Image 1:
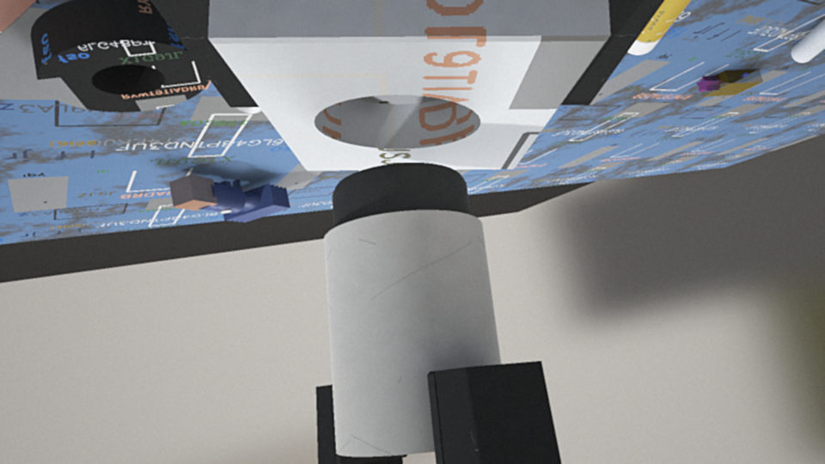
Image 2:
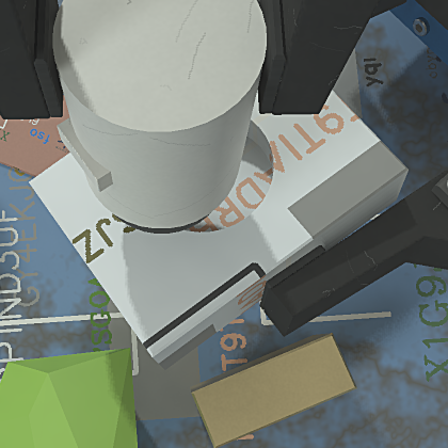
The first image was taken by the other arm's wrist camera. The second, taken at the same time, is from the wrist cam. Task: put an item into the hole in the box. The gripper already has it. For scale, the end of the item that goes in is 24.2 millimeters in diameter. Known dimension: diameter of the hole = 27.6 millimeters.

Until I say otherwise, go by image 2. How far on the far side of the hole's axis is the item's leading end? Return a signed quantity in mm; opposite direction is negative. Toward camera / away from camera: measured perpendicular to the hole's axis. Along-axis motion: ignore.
-3.0
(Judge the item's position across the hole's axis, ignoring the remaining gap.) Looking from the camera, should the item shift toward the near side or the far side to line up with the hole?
Far side
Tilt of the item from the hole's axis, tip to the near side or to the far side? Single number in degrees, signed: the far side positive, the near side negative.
2
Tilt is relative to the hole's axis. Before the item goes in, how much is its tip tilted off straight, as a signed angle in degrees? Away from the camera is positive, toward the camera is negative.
+2°
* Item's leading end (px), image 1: (399, 187)
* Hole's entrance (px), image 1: (397, 125)
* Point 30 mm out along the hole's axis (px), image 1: (398, 306)
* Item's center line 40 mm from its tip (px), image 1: (421, 419)
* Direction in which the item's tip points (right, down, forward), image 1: [-0.10, -0.96, 0.26]
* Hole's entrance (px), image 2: (204, 167)
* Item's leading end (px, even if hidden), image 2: (161, 175)
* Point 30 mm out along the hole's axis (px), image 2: (184, 88)
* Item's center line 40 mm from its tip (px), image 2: (159, 52)
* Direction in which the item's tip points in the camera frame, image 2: [0.01, 0.29, 0.96]
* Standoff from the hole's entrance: 8.5 mm
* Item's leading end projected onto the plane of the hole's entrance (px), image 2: (168, 193)
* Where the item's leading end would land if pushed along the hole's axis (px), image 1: (398, 141)
